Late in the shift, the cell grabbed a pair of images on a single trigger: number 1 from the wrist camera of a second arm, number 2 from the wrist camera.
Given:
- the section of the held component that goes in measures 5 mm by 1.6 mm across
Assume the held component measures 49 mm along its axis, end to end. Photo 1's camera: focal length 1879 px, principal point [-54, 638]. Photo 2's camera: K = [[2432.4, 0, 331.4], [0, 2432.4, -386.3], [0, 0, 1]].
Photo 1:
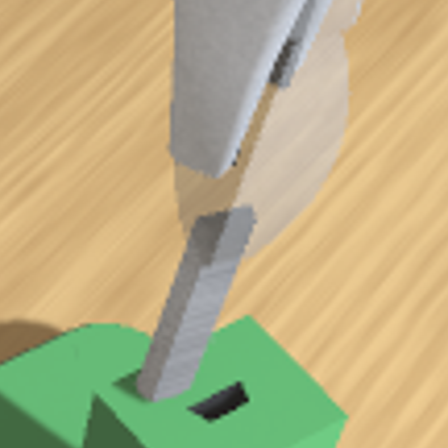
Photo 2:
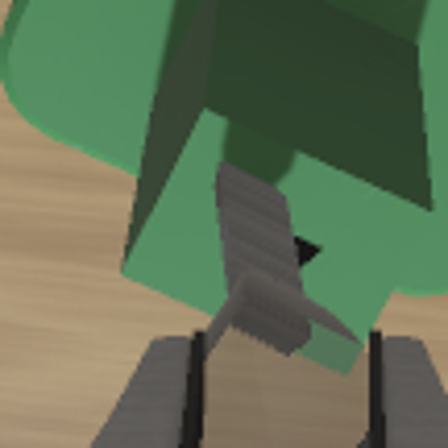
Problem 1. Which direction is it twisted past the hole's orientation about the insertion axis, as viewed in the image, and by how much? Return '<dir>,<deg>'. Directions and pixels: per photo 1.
clockwise,6

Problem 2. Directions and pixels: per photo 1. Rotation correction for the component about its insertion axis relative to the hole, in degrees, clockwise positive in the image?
-6

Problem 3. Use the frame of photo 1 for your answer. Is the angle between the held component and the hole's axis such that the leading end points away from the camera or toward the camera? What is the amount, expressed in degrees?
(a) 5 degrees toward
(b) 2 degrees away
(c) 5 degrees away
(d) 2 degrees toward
a

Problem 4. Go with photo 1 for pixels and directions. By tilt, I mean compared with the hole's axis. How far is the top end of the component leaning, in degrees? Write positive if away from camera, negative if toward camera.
+5°

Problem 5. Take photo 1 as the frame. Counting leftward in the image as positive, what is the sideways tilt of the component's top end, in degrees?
-4°

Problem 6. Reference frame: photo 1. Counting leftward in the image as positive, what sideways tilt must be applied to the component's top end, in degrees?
4°

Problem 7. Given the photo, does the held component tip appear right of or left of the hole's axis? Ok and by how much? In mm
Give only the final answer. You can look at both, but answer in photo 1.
Left, 4.6 mm

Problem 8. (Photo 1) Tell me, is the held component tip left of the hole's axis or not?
Yes
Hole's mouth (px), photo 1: [222, 403]
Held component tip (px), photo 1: [163, 392]
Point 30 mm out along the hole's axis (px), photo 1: [316, 106]
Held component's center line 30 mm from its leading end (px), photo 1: [283, 76]
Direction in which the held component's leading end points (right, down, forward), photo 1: [-0.18, 0.60, 0.78]
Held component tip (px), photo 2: [245, 182]
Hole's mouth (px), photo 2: [276, 244]
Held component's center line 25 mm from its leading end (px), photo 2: [278, 400]
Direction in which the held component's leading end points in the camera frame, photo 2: [-0.10, -0.24, 0.97]
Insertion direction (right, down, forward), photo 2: [0.00, -0.19, 0.98]
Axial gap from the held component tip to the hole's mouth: 0.4 mm
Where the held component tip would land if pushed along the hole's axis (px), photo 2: [245, 180]
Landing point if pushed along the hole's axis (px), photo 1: [162, 396]
